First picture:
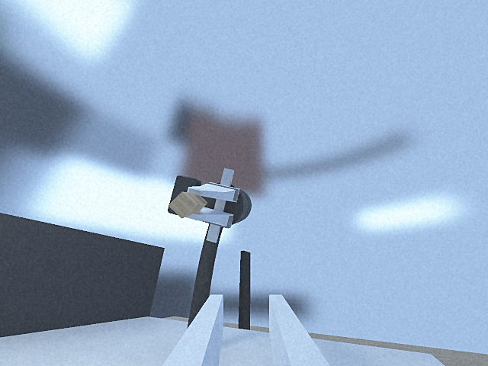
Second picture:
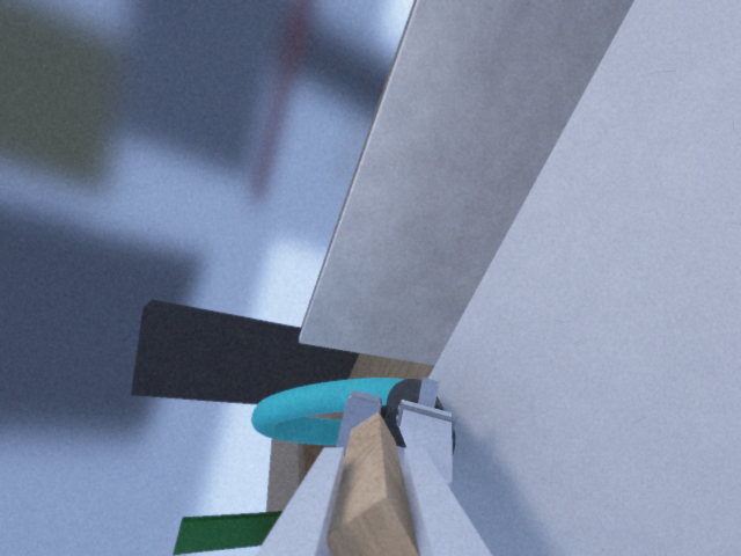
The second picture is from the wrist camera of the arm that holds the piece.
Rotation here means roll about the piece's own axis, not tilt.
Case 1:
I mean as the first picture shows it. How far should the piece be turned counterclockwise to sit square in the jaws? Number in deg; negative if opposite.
31
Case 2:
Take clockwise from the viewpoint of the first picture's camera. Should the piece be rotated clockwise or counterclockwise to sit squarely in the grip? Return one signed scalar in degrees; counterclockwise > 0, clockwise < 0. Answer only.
31
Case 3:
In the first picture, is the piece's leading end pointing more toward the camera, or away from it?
toward
